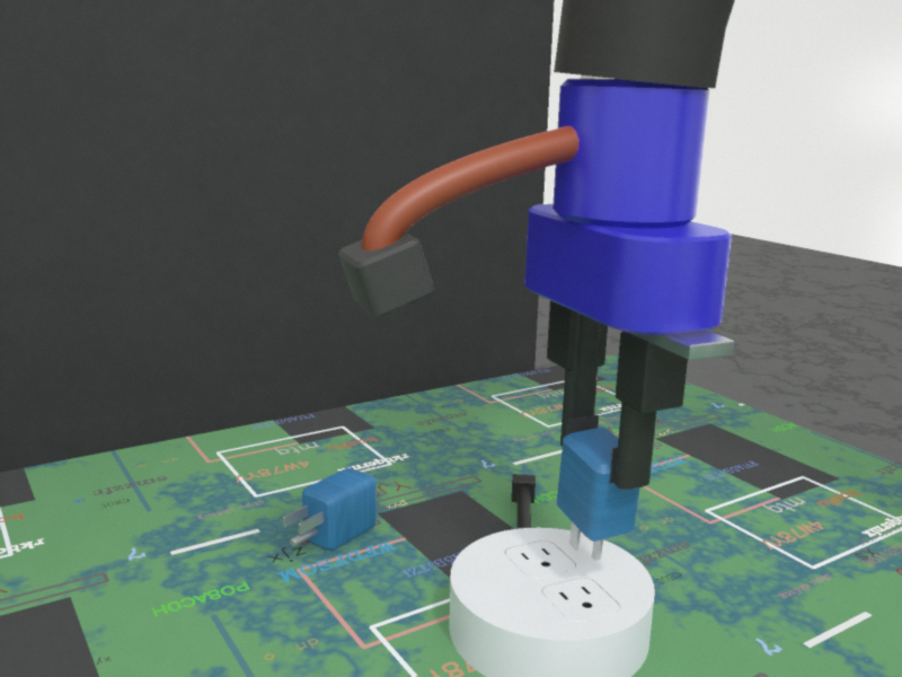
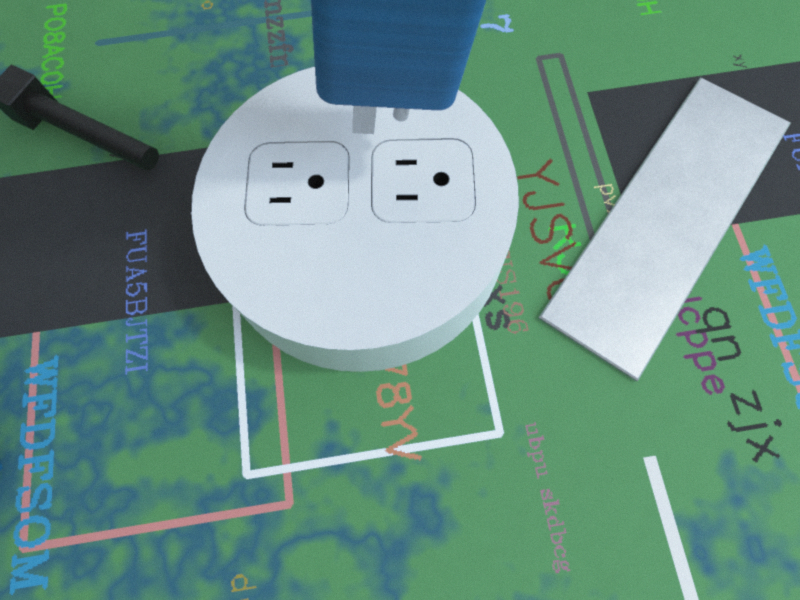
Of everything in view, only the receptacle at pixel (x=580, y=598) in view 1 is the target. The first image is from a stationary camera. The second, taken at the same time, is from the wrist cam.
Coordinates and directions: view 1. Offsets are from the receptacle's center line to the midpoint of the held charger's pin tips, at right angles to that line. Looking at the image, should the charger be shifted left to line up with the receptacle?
Yes
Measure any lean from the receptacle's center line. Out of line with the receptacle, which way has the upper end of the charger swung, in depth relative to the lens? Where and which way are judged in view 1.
Toward the lens
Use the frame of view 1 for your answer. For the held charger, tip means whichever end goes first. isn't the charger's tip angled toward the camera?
no
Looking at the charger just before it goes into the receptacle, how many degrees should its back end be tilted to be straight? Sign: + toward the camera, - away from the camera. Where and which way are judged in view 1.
-7°
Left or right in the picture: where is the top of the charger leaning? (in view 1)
Right
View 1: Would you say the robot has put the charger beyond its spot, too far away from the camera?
Yes
